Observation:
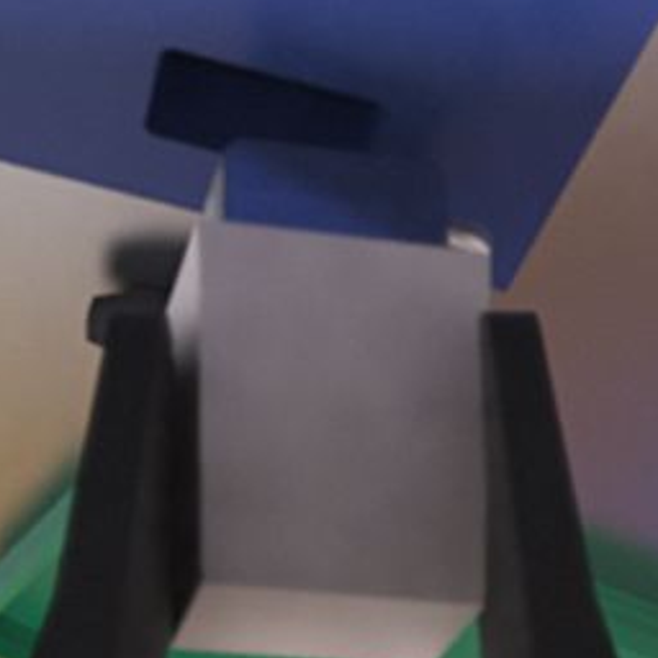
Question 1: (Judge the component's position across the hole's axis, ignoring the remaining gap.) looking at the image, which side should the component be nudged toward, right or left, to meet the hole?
left

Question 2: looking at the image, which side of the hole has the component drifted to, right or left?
right

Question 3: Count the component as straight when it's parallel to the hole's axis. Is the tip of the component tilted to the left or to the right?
The tip is tilted to the left.

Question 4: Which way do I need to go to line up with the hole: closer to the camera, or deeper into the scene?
Closer to the camera.

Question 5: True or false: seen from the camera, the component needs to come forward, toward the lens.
True

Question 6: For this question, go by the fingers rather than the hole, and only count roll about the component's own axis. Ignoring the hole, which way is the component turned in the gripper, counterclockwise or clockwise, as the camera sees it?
It's turned clockwise in the gripper.
